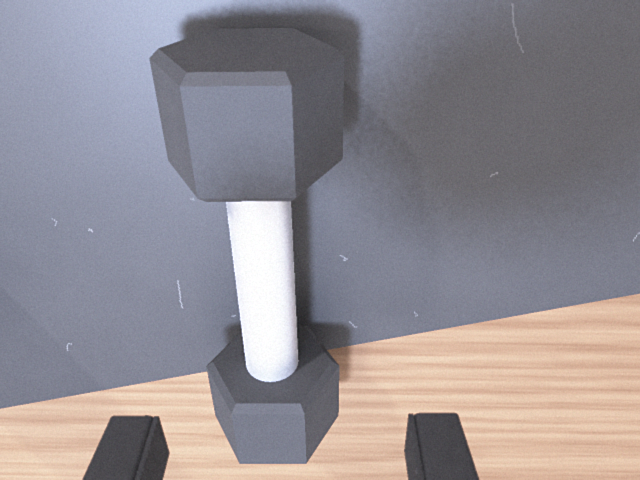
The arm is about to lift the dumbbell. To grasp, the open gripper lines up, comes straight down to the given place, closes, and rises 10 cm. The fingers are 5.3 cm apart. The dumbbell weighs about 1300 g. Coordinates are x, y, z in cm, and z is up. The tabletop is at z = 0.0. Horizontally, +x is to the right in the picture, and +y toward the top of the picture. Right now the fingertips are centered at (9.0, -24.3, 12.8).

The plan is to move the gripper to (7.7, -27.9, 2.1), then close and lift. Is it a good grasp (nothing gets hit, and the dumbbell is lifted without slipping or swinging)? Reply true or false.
true

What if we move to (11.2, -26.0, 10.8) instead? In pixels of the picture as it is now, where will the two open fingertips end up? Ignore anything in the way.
(274, 407) and (473, 405)

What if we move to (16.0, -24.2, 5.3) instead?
(428, 235) and (589, 232)

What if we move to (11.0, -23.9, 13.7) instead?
(250, 457) and (512, 455)

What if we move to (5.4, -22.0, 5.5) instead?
(91, 180) and (264, 178)

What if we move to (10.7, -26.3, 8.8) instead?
(264, 359) and (440, 357)

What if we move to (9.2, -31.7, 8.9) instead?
(228, 466) and (377, 465)
